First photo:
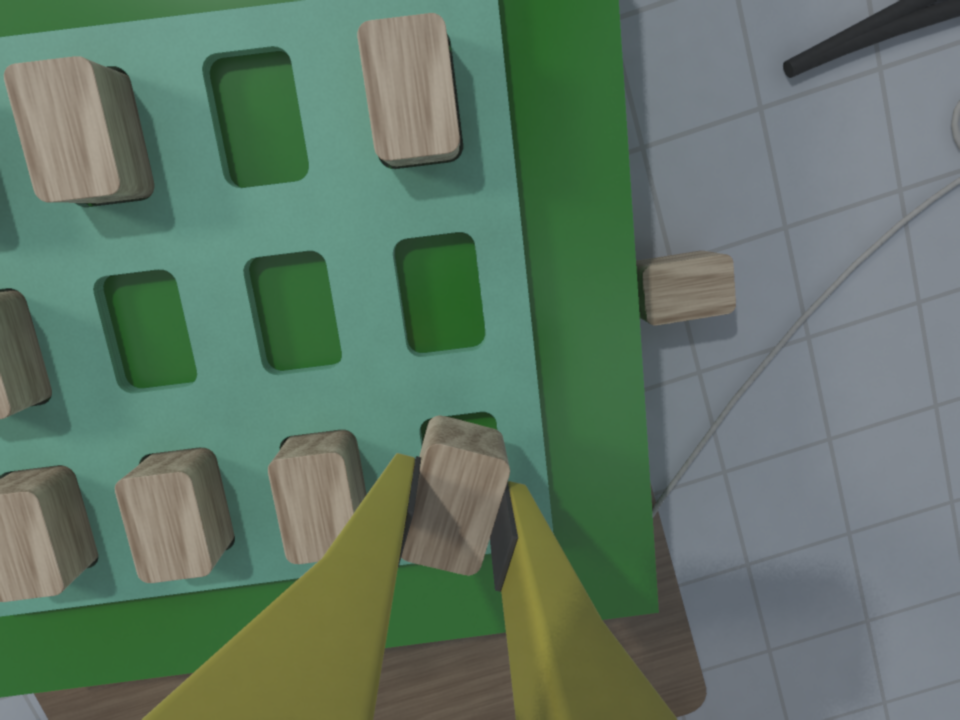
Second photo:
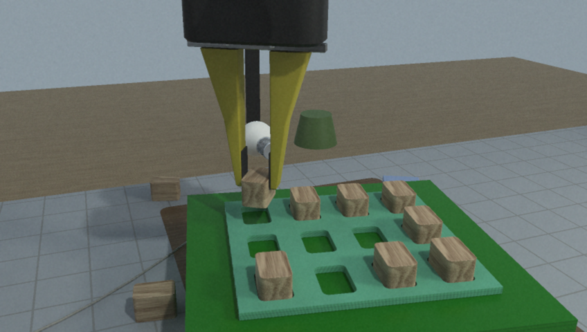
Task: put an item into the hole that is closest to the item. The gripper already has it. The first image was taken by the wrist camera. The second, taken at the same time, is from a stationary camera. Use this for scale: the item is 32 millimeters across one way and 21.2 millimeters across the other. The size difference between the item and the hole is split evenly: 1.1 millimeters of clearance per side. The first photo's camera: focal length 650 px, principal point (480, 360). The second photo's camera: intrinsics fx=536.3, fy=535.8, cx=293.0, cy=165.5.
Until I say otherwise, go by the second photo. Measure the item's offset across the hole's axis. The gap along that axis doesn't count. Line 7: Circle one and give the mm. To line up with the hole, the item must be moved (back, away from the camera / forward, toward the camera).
Back, away from the camera, 5 mm
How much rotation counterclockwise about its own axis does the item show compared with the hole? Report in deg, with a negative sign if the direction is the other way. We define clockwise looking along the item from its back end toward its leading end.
-23
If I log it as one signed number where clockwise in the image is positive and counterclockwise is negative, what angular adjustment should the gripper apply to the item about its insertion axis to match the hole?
-23°
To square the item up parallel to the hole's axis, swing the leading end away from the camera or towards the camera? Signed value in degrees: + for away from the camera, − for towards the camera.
0
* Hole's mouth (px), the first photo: (463, 468)
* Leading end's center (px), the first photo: (453, 475)
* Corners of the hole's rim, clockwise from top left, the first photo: (417, 419), (495, 409), (508, 514), (433, 524)
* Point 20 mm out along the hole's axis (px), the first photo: (464, 496)
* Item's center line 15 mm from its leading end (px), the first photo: (453, 498)
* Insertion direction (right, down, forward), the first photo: [-0.04, -0.22, 0.97]
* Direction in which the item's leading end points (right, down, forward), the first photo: [-0.04, -0.22, 0.97]
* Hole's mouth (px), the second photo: (255, 214)
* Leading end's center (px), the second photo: (259, 199)
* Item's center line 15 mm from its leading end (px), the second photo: (258, 182)
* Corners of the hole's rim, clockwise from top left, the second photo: (240, 206), (267, 205), (272, 222), (243, 224)
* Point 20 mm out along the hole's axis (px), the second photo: (255, 193)
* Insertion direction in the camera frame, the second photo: [-0.01, 0.93, 0.37]
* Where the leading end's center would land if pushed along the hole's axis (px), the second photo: (259, 217)
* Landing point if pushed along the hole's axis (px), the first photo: (453, 453)
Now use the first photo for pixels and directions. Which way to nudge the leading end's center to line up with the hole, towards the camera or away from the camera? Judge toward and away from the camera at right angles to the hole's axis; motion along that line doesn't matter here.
Away
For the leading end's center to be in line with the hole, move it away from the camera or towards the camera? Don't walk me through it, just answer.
Away
